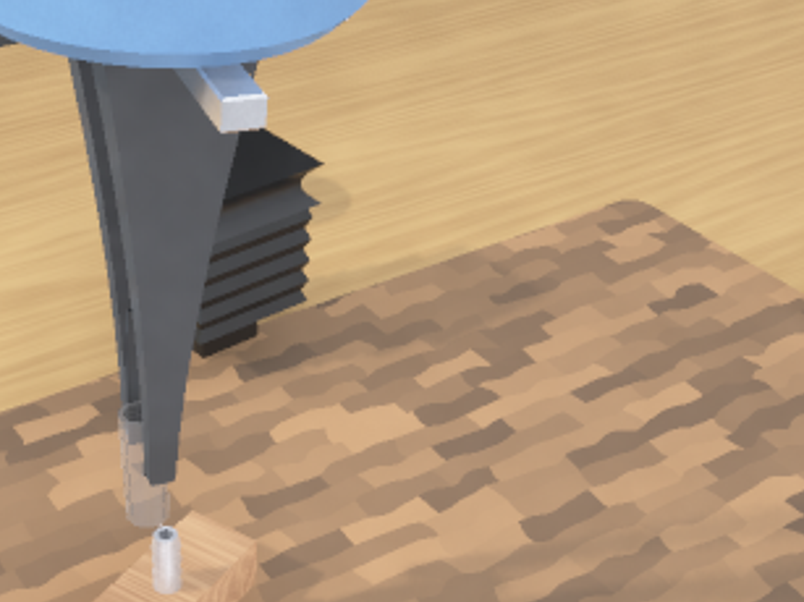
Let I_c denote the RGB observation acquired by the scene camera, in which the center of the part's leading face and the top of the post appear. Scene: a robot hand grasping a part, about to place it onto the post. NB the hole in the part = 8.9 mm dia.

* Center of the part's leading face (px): (148, 515)

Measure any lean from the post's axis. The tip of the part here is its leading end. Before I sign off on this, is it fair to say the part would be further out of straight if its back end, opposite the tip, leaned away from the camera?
Yes

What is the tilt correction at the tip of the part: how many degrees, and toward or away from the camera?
5° away from the camera

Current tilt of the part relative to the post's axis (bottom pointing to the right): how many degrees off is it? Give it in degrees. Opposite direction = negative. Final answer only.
1

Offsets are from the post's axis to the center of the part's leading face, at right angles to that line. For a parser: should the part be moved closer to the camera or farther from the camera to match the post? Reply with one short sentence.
It should be moved farther from the camera.

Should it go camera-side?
No.
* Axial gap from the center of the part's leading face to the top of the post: 9.9 mm
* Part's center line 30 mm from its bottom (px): (140, 419)
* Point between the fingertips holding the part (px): (148, 458)
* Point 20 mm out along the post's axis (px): (163, 478)

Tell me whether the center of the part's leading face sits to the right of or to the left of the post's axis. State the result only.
Left
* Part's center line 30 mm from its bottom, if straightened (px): (143, 425)
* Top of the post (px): (165, 534)
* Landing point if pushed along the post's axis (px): (149, 542)
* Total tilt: 5°
